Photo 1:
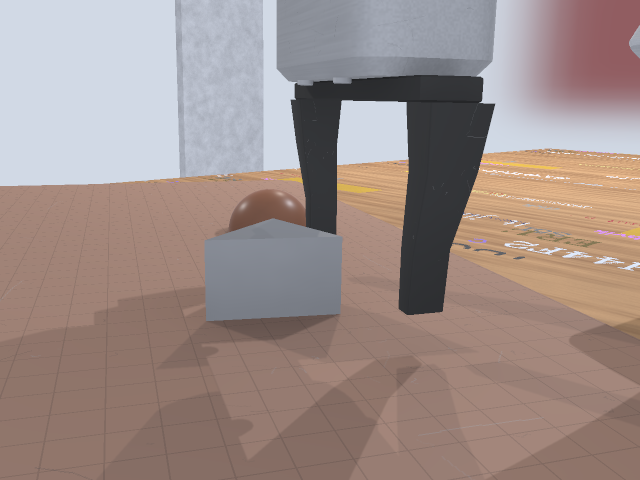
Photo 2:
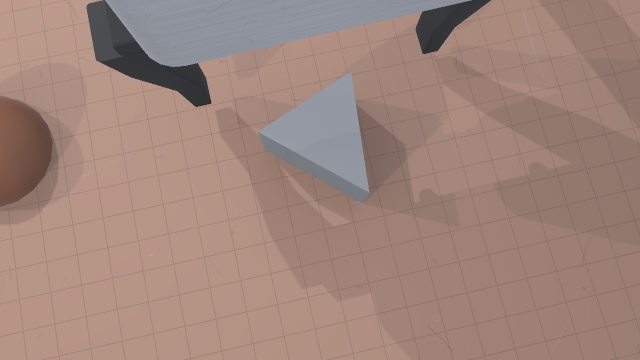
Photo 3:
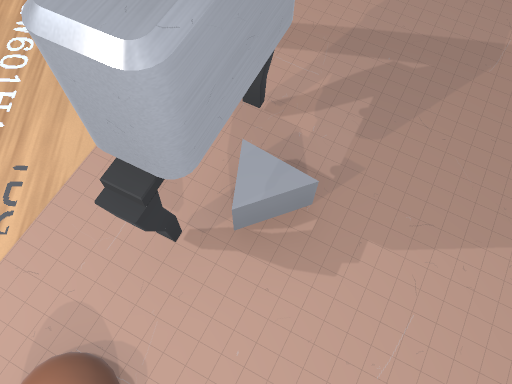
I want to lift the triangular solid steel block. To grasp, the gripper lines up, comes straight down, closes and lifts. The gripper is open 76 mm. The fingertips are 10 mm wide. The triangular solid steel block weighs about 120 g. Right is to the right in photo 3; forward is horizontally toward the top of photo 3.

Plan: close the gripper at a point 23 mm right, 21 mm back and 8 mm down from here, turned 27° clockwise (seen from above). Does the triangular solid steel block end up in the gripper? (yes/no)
yes
